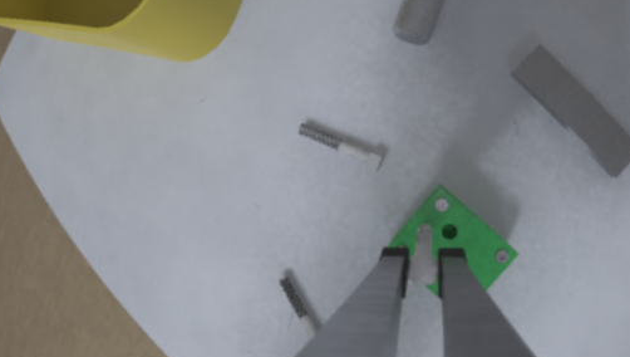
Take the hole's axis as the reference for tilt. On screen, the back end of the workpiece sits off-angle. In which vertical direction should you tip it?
Up
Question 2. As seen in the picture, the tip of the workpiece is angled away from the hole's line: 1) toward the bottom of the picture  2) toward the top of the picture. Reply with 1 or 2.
2
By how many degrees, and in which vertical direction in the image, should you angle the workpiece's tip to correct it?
9° down
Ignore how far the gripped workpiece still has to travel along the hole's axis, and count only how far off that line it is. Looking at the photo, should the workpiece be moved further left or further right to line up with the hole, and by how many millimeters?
Further right, 10.4 mm
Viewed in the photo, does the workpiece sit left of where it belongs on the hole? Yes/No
Yes
